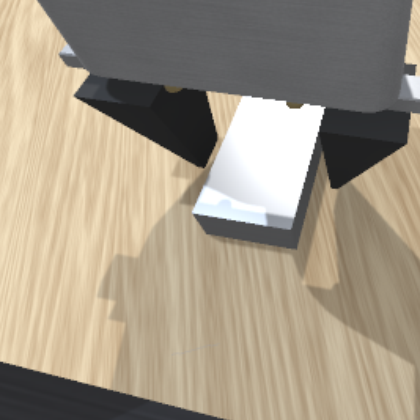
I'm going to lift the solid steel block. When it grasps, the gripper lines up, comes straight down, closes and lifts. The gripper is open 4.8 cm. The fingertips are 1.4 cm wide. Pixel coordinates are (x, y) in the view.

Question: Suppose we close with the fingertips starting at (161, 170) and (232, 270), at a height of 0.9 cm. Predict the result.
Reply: It slips out as the fingers close.
